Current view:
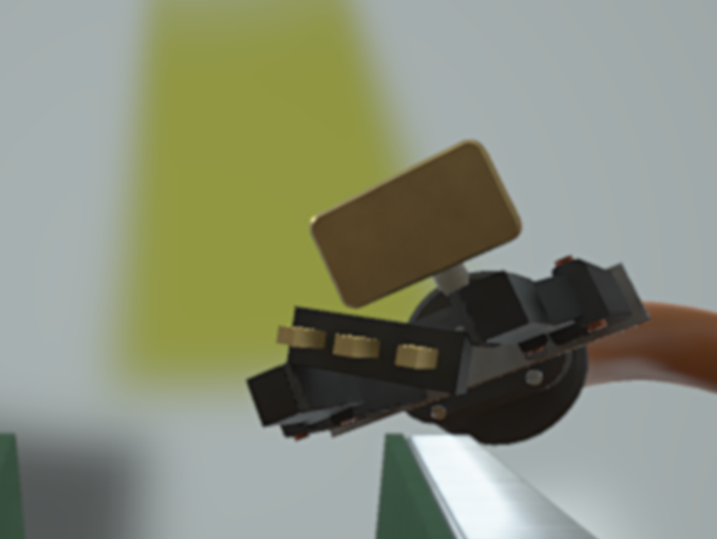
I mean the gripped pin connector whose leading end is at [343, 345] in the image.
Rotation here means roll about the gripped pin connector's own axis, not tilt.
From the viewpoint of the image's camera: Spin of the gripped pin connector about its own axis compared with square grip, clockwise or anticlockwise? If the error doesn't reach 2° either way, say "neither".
clockwise

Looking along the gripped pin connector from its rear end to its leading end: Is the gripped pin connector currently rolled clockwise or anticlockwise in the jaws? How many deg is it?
anticlockwise, 31°

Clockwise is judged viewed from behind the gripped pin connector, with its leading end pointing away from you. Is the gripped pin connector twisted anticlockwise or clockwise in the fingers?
anticlockwise

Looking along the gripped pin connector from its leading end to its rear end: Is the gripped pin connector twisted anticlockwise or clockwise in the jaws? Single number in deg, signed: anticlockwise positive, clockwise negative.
-31
